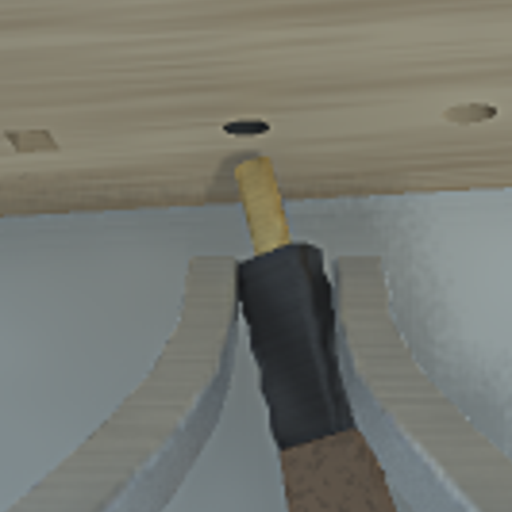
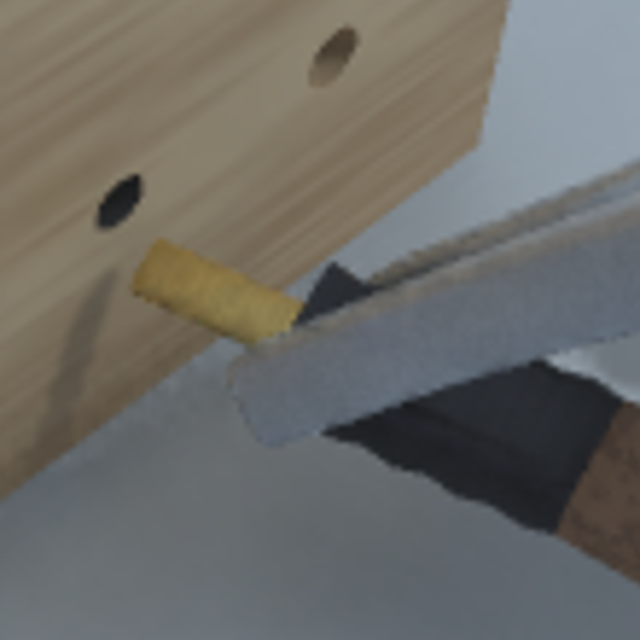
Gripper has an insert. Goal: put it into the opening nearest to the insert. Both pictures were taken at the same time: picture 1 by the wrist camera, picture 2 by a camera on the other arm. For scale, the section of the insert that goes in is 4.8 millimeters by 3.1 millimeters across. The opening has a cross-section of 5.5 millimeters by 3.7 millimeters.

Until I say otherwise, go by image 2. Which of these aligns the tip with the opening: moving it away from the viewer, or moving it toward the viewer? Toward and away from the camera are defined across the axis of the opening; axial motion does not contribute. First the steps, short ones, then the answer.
Image 2: tip at (145, 265), opening at (119, 203)
Image 1: tip at (252, 164), opening at (246, 127)
Let g be the gap along the axis, d the offset away from image 2's camera, and s the offset downward in image 2
s ≈ 3.0 mm
In image 2 it looks 3.7 mm out along the axis: 0.88 g + 0.48 d = 3.7
In image 1 it looks 0.7 mm across the axis (right is positive): 0.85 d - 0.53 s = 0.7
Solving: g = 2.7 mm, d = 2.7 mm
Final answer: Toward
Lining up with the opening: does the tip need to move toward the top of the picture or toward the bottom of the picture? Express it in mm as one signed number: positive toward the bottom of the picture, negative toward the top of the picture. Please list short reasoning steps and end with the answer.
Tip at (145, 265), opening at (119, 203)
Gap along the axis ≈ 2.8 mm
Pushed straight in, it lands at (115, 249)
Its miss has a component of 42.9 px toward the bottom of the picture
Scale that way ≈ 14.48 px/mm
Offset = 42.9 / 14.48 = 3.0 mm
Final answer: -3.0
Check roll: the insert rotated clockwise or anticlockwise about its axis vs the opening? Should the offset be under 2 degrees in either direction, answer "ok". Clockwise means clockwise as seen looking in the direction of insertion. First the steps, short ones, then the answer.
Across its tip, its midline runs from (129, 291) to (161, 240)
Matched to the opening, that would run from (130, 283) to (159, 248)
So it's rolled about 20° anticlockwise
Final answer: Anticlockwise
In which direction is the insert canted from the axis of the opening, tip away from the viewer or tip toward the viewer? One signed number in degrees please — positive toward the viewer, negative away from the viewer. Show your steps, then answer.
If it were straight, the insert would be seen about 62° from end-on
It's seen about 76° from end-on
Its tail end leans 76 - 62 = 14° away from the viewer, so its tip points toward the viewer
Final answer: +14
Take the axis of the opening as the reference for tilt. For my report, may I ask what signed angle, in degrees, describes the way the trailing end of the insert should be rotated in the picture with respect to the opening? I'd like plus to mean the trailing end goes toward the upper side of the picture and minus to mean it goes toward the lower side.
-3°
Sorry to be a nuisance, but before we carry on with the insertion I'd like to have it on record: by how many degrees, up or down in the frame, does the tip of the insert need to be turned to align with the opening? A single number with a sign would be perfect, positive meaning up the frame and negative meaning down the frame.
+3°
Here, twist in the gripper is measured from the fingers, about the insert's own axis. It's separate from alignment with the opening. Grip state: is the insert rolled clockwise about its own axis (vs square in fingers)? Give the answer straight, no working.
No
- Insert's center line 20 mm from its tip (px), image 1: (292, 321)
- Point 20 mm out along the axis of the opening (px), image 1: (246, 287)
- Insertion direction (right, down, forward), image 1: [-0.01, -0.95, 0.30]
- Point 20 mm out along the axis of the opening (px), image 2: (349, 324)
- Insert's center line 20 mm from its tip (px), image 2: (397, 380)
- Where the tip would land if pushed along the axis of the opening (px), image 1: (252, 143)
